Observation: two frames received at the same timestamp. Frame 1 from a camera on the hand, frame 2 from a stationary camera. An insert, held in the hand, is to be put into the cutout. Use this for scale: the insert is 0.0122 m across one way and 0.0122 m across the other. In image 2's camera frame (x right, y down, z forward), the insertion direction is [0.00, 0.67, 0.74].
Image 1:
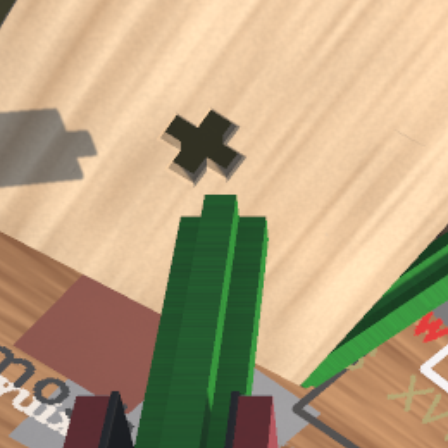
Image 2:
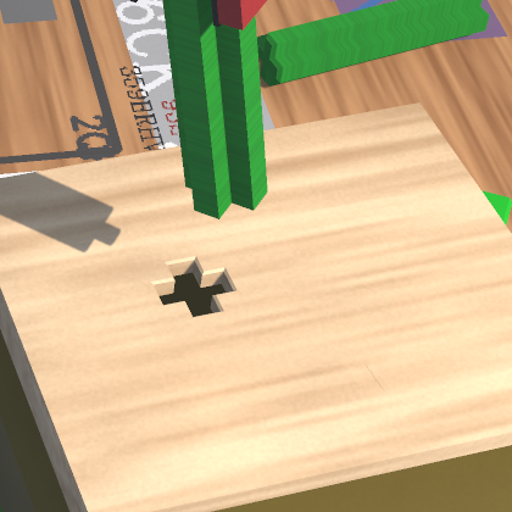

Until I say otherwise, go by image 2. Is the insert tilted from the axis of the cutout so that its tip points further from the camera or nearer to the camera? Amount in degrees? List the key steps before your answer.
If it were straight, the insert would be seen about 48° from end-on
It's seen about 44° from end-on
Its tail end leans 48 - 44 = 4° nearer to the camera, so its tip points further from the camera
Answer: 4 degrees further

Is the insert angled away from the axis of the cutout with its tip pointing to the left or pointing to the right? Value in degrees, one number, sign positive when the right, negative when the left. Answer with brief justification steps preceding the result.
Tip at [226, 192]
30 mm back along its center line: [212, 47]
If it were straight, that would be at [250, 38]
The difference has a component of 36.5 px to the left
At about 7.03 px/mm, that's 36.5 / 7.03 = 5.2 mm
Its tail end leans asin(5.2 / 30) = 10° that way, so its tip points to the right
Answer: 10

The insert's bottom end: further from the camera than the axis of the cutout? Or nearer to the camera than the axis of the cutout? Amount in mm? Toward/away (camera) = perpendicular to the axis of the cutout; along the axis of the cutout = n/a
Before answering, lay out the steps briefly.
Image 2: tip at [226, 192], cutout at [193, 286]
Image 1: tip at [225, 224], cutout at [201, 148]
Let g be the gap along the axis, d the offset away from image 2's camera, and s the offset to the right in image 2
s ≈ 3.0 mm
In image 2 it looks 15.2 mm out along the axis: 0.7 g + 0.71 d - 0.01 s = 15.2
In image 1 it looks 10.6 mm out along the axis: 0.46 g - 0.76 d - 0.46 s = 10.6
Solving: g = 23.4 mm, d = -1.6 mm
Answer: 1.6 mm nearer
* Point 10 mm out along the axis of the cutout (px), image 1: [201, 178]
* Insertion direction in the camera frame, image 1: [-0.13, -0.61, 0.78]
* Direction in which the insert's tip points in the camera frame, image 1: [0.00, -0.72, 0.69]
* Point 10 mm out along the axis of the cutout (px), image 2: [199, 243]
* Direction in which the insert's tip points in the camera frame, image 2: [0.19, 0.63, 0.76]
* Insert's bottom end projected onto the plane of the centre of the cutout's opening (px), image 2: [210, 296]
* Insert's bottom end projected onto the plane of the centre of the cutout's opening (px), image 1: [223, 148]
